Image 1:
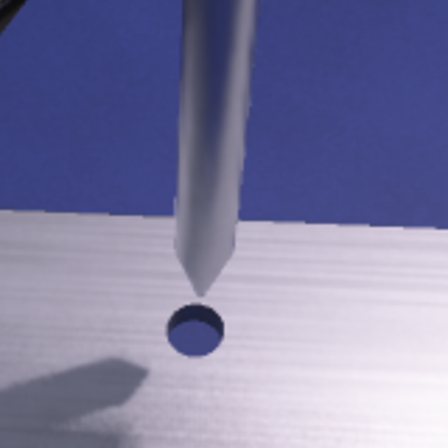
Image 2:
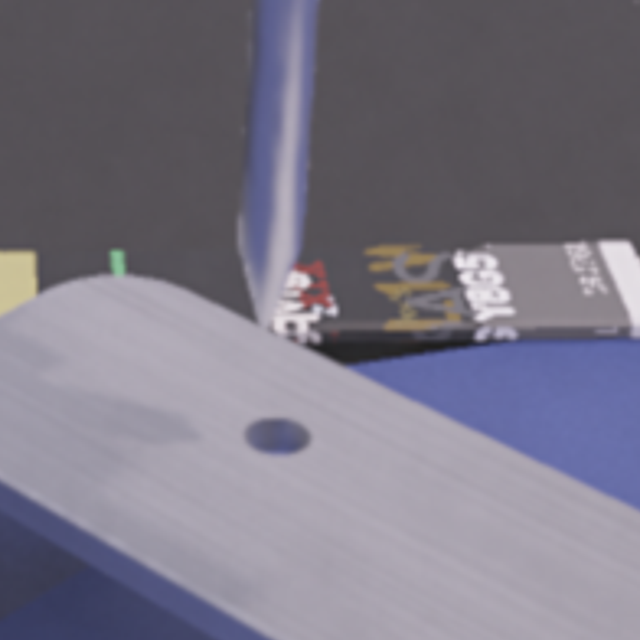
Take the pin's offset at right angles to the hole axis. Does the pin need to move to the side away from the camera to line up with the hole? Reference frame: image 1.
Yes

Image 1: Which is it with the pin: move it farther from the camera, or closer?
Move it farther from the camera, 2.2 mm.

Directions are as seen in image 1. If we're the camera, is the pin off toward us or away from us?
toward us

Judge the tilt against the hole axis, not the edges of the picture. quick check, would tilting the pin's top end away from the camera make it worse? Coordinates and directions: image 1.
yes

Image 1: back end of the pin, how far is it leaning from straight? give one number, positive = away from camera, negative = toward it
+3°

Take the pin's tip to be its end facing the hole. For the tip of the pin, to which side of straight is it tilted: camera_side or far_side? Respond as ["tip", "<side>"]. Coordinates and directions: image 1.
["tip", "camera_side"]
